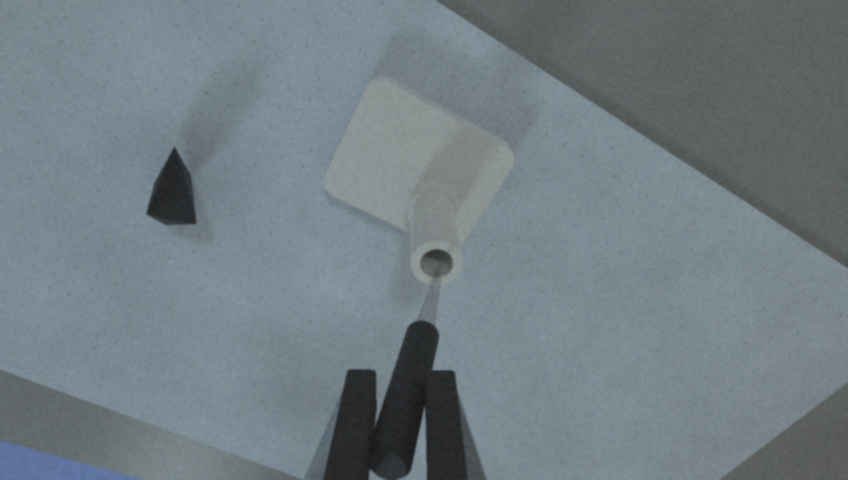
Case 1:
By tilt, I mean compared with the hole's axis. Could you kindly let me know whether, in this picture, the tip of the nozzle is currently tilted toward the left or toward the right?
The tip is tilted toward the right.
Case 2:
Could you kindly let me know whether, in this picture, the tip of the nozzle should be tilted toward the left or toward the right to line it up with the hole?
The tip should be tilted toward the left.
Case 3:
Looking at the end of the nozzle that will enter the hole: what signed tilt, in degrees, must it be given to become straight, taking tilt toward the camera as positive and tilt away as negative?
4.7°
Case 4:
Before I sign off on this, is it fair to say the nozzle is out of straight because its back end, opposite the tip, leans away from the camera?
No
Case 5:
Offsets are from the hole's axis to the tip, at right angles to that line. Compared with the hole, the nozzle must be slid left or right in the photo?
Left
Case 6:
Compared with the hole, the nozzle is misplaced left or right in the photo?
Right
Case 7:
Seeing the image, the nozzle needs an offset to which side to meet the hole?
The left
